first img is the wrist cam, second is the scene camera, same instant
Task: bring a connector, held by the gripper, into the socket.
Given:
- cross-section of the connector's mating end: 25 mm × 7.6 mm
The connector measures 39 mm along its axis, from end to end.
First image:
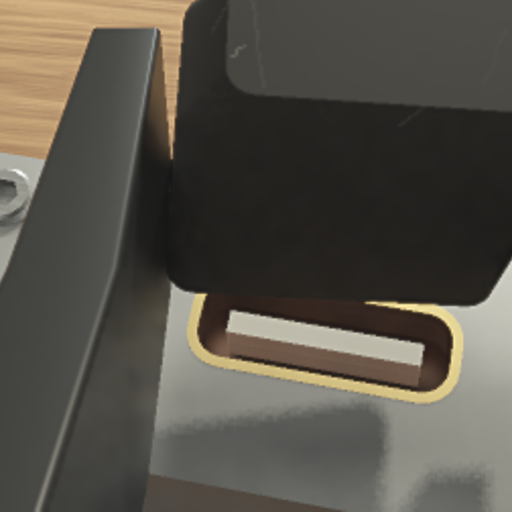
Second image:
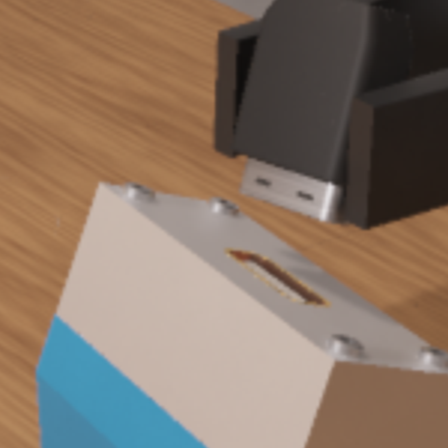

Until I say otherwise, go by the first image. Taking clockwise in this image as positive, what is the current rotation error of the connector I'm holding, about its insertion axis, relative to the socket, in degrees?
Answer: -10.7°
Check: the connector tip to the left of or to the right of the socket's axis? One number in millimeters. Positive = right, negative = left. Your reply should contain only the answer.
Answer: 0
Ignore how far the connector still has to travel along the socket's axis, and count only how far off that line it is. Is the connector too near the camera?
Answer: No
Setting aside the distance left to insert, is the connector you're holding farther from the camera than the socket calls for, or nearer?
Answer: Farther
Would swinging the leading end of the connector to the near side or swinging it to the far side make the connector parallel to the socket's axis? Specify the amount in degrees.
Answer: 1.4° to the near side
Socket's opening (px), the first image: (324, 334)
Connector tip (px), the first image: (320, 261)
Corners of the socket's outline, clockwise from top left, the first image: (210, 275), (456, 318), (445, 397), (191, 351)
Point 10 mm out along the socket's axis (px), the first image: (324, 295)
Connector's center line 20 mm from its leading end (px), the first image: (352, 163)
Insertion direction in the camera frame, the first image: [0.01, 0.57, 0.82]
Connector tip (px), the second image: (294, 208)
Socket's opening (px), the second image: (276, 277)
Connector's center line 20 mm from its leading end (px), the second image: (321, 101)
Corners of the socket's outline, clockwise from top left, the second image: (223, 248), (260, 254), (331, 306), (293, 300)
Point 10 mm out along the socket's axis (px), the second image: (294, 226)
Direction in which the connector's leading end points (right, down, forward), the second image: [-0.24, 0.97, 0.01]
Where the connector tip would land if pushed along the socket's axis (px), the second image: (270, 277)
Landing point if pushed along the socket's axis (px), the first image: (321, 317)
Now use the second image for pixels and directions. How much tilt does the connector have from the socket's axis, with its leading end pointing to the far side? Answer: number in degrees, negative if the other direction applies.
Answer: -6.4
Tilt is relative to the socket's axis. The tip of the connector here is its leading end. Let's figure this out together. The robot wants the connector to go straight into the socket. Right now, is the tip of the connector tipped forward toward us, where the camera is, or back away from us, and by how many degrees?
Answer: Forward toward us, 6.4 degrees.
